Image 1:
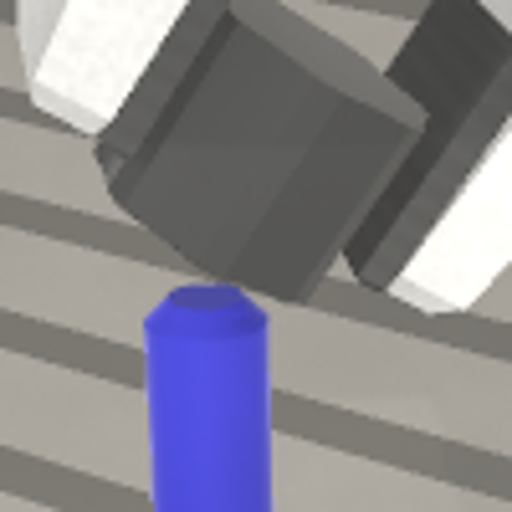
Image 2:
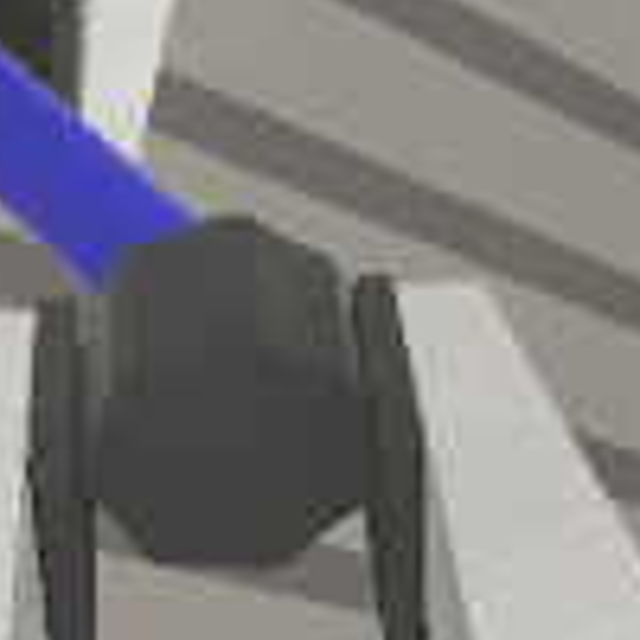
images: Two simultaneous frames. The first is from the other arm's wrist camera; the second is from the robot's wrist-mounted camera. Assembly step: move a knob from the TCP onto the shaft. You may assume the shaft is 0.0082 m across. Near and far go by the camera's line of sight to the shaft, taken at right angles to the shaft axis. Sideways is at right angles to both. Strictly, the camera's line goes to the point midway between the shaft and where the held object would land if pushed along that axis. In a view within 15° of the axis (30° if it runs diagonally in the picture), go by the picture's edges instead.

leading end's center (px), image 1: [204, 227]
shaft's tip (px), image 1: [205, 296]
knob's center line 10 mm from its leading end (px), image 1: [288, 97]
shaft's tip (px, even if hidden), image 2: [179, 288]
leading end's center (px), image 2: [220, 328]
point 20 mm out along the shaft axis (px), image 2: [376, 467]
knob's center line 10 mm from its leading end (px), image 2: [227, 424]
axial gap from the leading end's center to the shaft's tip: 5 mm
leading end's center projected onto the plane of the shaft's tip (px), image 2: [178, 290]
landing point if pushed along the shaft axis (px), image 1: [206, 295]
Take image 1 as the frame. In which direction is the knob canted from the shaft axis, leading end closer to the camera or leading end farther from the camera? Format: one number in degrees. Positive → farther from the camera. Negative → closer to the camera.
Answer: 2
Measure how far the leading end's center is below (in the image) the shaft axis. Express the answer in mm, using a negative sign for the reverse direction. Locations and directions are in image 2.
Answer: 0
